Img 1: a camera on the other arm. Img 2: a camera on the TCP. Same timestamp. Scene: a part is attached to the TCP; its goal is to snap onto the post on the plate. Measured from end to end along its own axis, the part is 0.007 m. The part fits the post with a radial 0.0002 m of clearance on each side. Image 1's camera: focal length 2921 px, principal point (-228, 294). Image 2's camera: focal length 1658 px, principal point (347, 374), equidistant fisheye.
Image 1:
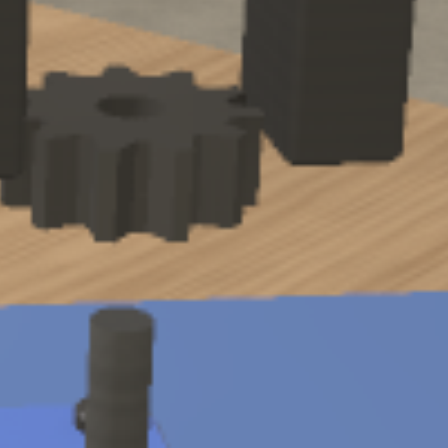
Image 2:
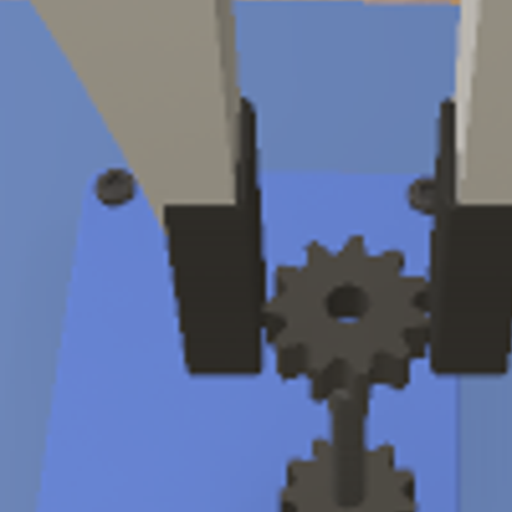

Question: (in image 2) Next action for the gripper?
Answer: It's lined up and straight, so slide it straight on.

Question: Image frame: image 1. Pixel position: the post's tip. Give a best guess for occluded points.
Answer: (122, 319)

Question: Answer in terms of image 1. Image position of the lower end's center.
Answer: (127, 196)

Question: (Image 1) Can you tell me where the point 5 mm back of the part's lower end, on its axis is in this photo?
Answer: (129, 135)

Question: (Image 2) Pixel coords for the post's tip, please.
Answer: (348, 381)

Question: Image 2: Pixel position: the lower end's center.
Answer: (347, 337)

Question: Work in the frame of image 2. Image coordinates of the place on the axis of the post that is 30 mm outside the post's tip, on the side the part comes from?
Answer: (348, 242)

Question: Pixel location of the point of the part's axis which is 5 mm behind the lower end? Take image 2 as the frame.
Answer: (347, 314)

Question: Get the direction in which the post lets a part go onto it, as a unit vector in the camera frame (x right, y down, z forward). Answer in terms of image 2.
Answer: [0.00, 0.53, 0.85]

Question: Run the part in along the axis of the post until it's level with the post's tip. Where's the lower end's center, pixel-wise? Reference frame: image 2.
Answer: (347, 381)

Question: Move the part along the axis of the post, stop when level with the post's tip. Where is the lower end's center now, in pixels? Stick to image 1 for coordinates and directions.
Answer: (121, 319)
